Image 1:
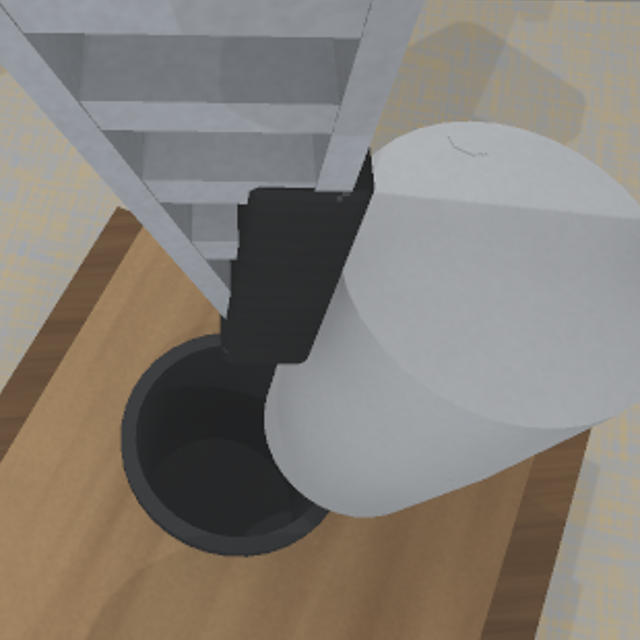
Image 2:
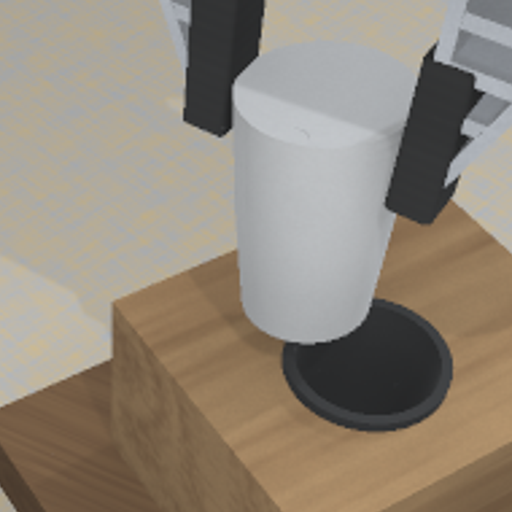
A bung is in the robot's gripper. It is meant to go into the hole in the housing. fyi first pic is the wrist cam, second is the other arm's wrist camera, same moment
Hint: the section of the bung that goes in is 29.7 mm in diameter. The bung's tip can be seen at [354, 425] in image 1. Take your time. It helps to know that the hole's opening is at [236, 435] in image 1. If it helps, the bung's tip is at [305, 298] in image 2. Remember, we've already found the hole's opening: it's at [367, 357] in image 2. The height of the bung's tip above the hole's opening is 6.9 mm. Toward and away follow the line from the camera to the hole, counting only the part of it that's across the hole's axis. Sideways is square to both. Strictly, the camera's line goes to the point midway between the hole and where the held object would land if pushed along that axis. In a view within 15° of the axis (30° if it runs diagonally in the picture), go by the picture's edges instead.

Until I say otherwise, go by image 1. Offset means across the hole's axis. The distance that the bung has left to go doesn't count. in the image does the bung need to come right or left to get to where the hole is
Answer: left

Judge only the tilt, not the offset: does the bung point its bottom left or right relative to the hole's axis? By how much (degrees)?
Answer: 5° left
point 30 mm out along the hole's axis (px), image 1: [257, 350]
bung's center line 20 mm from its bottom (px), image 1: [406, 370]
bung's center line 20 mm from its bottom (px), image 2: [313, 216]
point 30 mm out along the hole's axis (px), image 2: [401, 244]
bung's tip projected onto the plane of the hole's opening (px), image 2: [300, 322]
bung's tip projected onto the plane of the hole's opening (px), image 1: [344, 441]
